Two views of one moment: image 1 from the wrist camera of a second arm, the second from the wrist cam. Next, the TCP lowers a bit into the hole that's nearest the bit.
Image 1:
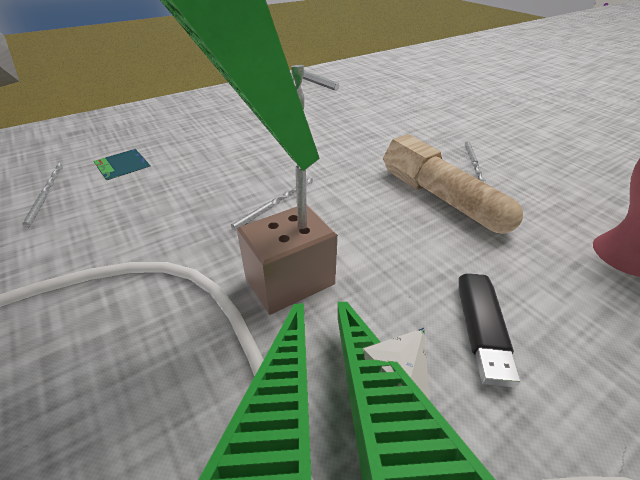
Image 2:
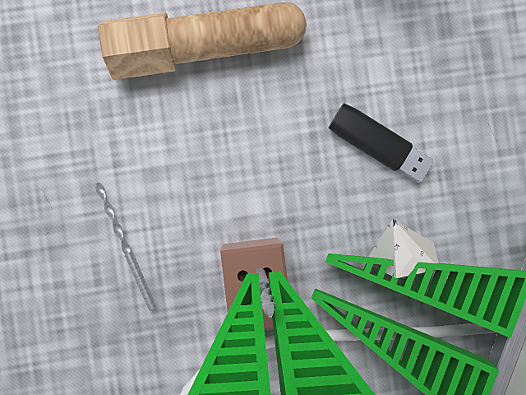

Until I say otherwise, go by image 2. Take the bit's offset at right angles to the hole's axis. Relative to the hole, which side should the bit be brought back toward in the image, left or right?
Right
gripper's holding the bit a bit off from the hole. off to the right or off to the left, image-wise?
to the left
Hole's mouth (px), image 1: (304, 230)
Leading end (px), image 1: (302, 226)
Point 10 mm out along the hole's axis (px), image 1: (304, 210)
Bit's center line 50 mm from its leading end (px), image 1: (298, 105)
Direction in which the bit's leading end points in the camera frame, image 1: [-0.01, 0.75, 0.67]
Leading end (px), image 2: (260, 272)
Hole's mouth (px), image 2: (266, 273)
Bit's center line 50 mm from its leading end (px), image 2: (267, 300)
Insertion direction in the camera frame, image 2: [-0.05, 0.01, 1.00]
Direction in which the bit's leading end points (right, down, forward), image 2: [-0.05, 0.01, 1.00]
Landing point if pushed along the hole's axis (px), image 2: (260, 272)
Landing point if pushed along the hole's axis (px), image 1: (302, 226)
